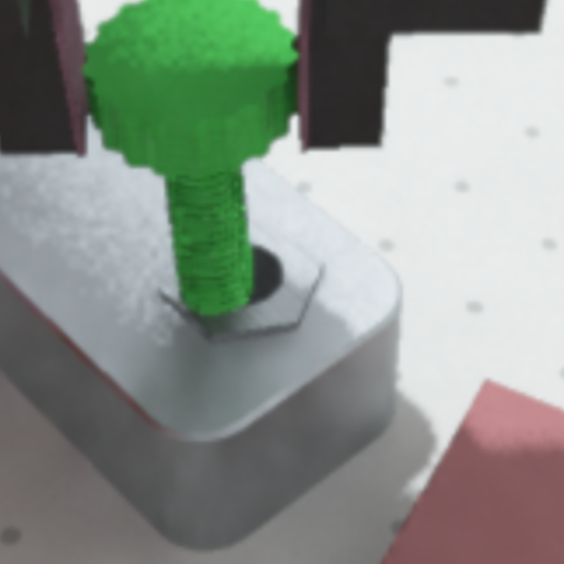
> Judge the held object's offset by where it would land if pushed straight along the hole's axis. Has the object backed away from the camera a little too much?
No
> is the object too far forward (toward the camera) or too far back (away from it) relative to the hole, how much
too far forward, 2 mm
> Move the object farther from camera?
Yes
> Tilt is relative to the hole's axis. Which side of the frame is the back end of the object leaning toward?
Left
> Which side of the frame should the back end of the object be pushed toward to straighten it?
Right
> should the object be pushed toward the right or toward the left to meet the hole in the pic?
toward the right
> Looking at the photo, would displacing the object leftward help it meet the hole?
No
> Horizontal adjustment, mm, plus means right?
3 mm
